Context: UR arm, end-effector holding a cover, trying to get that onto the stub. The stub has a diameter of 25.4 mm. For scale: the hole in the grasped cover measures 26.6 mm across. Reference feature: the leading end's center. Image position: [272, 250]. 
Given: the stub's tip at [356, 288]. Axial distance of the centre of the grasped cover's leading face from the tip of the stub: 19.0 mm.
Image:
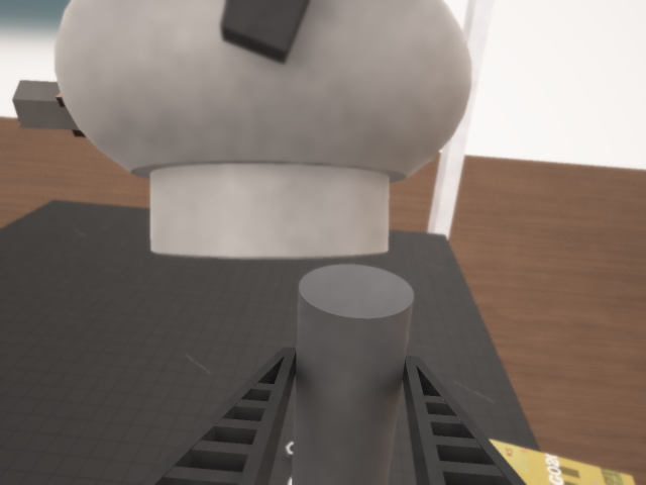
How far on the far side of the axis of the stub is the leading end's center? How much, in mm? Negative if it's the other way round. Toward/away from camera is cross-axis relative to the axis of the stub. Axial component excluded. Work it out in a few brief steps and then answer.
Leading end at [272, 250], stub at [356, 288]
Gap along the axis ≈ 19.0 mm
Pushed straight on, it lands at [271, 353]
Its miss has a component of 68.2 px closer to the camera
Scale that way ≈ 2.67 px/mm
Offset = 68.2 / 2.67 = 25.5 mm
=> -25.5

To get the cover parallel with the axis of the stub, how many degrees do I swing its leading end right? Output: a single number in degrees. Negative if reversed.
-3

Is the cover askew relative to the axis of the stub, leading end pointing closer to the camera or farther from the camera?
closer
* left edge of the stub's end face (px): [298, 285]
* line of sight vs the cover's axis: 87 deg
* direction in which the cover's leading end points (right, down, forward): [-0.01, 1.00, 0.04]
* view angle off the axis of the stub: 63 deg
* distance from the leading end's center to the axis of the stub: 29.9 mm
